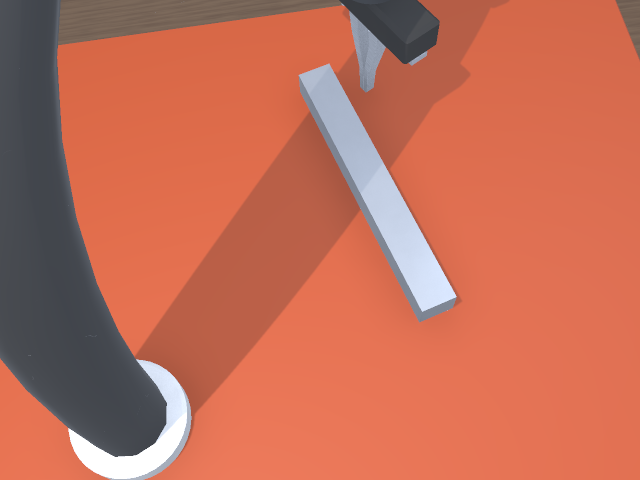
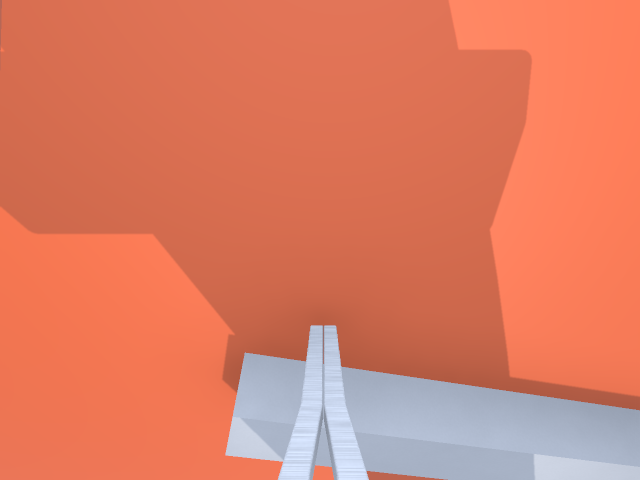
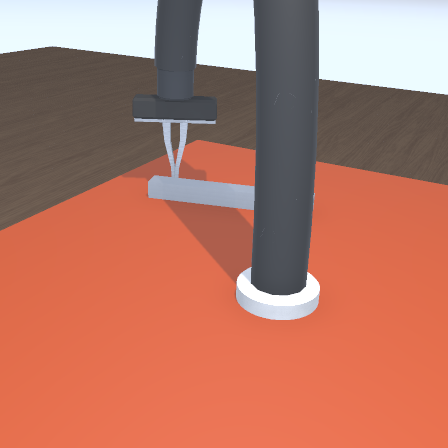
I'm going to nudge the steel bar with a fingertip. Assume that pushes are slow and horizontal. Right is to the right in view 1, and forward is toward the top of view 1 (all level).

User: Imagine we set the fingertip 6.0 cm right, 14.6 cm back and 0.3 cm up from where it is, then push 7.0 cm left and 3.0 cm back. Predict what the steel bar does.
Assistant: It slides, and turns clockwise by about 25° (seen from above).
